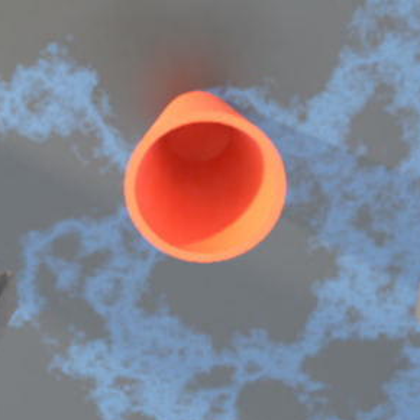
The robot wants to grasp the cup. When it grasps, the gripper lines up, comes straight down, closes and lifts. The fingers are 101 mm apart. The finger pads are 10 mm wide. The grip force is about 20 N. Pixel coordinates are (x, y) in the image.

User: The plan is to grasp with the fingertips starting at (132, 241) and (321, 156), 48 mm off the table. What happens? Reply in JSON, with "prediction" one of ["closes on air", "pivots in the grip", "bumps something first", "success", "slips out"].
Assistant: {"prediction": "success"}
